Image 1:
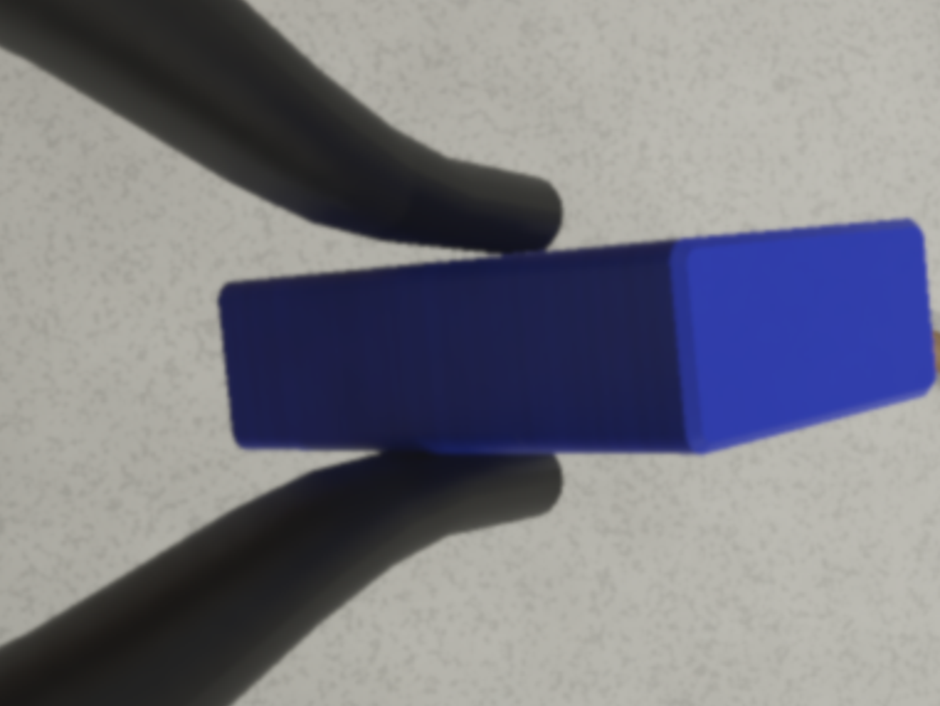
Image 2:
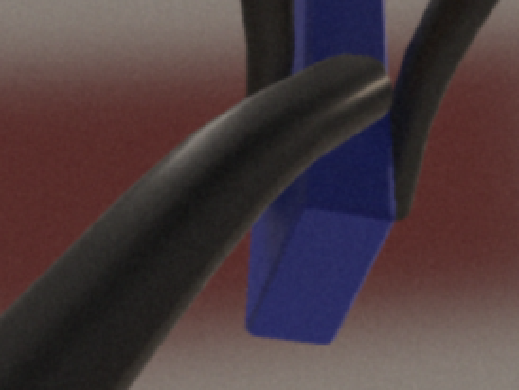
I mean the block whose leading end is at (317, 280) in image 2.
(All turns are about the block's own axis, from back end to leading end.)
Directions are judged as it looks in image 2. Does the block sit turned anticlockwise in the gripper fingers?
No
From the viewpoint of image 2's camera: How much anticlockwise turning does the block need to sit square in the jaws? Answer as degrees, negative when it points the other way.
6
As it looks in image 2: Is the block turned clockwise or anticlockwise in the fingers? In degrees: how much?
Clockwise, 6 deg
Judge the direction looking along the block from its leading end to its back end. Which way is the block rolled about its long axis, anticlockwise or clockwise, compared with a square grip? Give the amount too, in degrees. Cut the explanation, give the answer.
Clockwise, 6 deg
